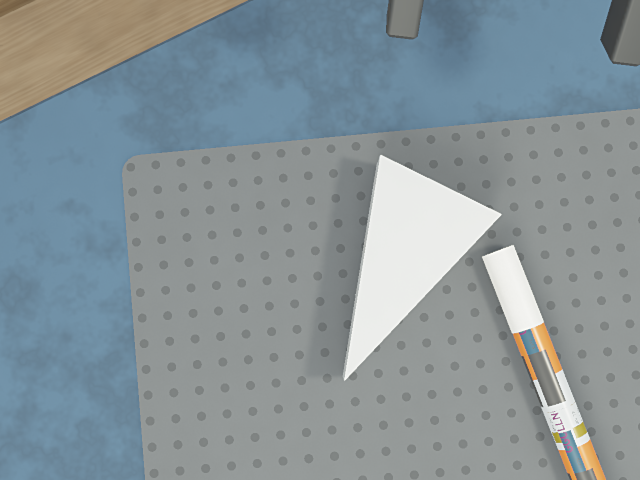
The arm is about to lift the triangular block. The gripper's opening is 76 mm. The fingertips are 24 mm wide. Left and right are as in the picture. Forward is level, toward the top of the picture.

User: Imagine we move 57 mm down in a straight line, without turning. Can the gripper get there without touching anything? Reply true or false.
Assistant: true
